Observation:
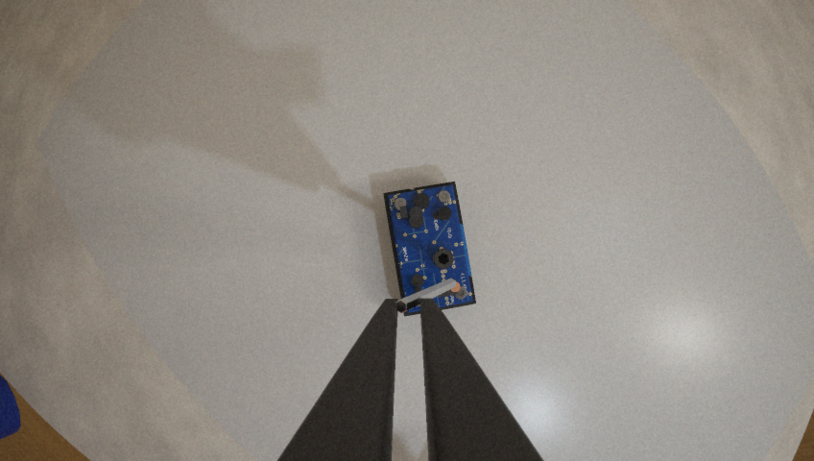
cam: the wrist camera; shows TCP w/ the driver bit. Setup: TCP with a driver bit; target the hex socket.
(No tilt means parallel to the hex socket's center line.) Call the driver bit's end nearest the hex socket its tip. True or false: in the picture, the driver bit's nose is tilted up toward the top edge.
True
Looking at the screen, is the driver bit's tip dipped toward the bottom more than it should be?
No
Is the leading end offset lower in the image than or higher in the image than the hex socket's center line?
Lower
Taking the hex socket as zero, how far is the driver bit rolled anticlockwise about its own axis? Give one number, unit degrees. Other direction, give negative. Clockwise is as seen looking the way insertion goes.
-9
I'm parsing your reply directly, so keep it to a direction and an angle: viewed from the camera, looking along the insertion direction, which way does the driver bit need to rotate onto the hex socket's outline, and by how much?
counterclockwise 9°
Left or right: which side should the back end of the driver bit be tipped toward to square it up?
Right
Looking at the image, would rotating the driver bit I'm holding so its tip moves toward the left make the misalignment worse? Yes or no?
No
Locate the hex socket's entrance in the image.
(443, 258)
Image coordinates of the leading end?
(451, 283)
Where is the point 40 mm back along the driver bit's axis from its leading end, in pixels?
(405, 304)
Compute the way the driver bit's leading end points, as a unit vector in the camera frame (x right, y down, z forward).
[0.48, -0.05, 0.88]
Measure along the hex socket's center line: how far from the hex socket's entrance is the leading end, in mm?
Hard to tell from nearly end-on: roughly 8 to 26 mm. A side view would settle it.
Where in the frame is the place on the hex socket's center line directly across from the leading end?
(447, 259)
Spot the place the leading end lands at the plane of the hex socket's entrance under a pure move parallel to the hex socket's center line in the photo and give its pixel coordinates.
(447, 280)
